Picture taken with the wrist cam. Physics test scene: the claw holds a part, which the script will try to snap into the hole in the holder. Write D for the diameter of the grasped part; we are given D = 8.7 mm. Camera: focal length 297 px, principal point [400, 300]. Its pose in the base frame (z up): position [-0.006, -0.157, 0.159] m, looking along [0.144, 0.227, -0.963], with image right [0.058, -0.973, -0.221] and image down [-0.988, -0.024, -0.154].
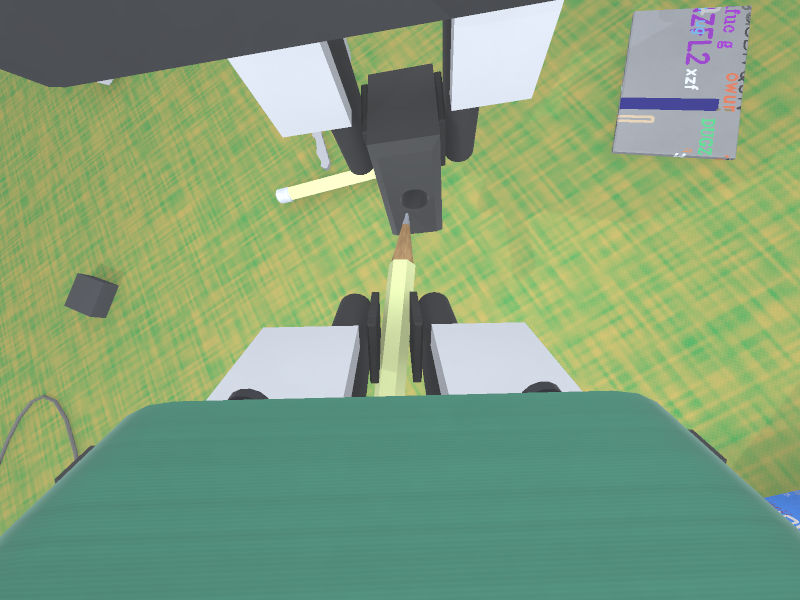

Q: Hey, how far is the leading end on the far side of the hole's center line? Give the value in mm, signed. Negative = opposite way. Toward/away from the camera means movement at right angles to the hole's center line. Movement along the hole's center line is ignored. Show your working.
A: Leading end at [407, 213], hole at [414, 199]
Gap along the axis ≈ 1.1 mm
Pushed straight in, it lands at [407, 211]
Its miss has a component of 11.0 px to the far side
Scale that way ≈ 1.97 px/mm
Offset = 11.0 / 1.97 = 5.6 mm
=> 5.6
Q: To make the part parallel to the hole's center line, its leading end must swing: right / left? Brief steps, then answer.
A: Leading end at [407, 213]
50 mm back along its center line: [393, 358]
If it were straight, that would be at [413, 357]
The difference has a component of 20.5 px left
At about 3.47 px/mm, that's 20.5 / 3.47 = 5.9 mm
Its tail end leans asin(5.9 / 50) = 7° that way, so its leading end points right
=> Left
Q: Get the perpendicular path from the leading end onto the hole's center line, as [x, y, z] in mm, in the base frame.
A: [1.6, -3.5, 4.9]
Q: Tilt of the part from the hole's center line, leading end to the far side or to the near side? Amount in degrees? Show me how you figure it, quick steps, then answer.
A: If it were straight, the part would be seen about 52° from end-on
It's seen about 55° from end-on
Its tail end leans 55 - 52 = 3° to the far side, so its leading end points to the near side
=> Near side, 3 degrees
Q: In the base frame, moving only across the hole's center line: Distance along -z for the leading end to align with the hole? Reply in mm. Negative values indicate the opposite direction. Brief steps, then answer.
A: Move right ≈ 2.7 mm, along [0.10, -0.98, -0.16]
Move to the far side ≈ -5.6 mm, along [-0.23, 0.14, -0.96]
z: 2.7 × -0.16 + -5.6 × -0.96 = 4.9 mm
=> -4.9
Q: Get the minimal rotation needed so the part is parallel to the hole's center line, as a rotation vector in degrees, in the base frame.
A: [1, 2, 7]
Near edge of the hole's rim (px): [414, 189]
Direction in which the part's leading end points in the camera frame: [0.09, -0.94, 0.33]
